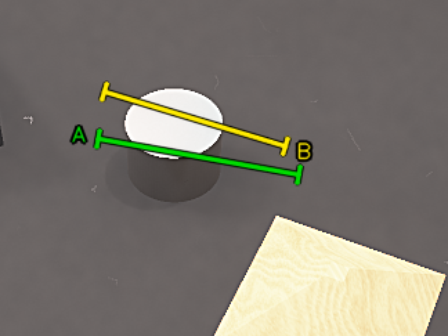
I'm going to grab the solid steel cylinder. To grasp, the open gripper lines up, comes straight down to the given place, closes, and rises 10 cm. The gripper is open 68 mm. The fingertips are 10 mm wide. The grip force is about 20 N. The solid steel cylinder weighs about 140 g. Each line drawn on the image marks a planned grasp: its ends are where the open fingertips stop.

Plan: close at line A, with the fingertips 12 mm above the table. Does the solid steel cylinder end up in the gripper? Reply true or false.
true
